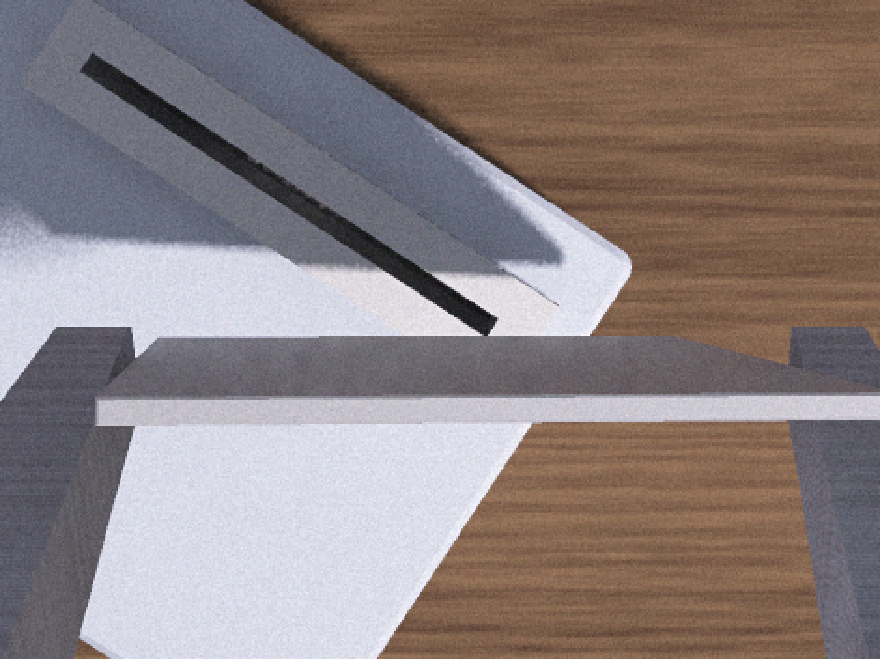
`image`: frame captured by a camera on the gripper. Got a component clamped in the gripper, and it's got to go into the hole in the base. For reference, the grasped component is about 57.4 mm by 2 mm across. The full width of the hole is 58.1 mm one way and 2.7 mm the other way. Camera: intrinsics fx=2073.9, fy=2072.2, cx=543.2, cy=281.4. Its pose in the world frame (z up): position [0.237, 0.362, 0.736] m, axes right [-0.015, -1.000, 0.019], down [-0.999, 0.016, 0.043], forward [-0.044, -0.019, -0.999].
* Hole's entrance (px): (290, 195)
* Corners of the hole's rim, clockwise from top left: (92, 52), (498, 319), (486, 337), (79, 71)
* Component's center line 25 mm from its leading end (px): (439, 358)
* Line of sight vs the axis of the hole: 6°
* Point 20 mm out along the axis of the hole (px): (271, 196)
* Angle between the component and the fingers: 30°
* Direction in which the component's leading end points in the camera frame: [-0.13, -0.02, 0.99]

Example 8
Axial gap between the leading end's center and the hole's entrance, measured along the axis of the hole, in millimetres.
Hard to tell from nearly end-on: about 1 to 27 mm. A side view would settle it.
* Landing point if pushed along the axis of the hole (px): (427, 333)

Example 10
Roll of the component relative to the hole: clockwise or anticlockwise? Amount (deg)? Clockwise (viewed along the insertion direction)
33° anticlockwise

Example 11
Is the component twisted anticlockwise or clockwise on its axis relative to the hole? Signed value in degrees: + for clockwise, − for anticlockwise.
-33

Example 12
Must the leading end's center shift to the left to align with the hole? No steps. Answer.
Yes

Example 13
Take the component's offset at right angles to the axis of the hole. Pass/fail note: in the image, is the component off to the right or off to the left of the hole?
Off to the right

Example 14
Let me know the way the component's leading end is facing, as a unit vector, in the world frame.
[-0.02, 0.11, -0.99]

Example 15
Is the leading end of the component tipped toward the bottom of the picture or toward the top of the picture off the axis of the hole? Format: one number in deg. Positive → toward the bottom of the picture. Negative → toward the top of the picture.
1

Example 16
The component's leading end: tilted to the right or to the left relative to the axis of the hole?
Left

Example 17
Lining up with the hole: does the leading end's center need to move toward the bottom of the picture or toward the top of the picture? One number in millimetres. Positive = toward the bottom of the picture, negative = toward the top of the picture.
-16.6

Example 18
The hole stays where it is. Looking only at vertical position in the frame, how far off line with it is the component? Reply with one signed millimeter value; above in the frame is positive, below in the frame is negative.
-16.6 mm

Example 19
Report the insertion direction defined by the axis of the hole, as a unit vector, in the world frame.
[0.00, 0.00, -1.00]

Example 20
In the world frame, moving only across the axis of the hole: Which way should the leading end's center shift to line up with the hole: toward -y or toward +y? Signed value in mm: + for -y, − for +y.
-16.1
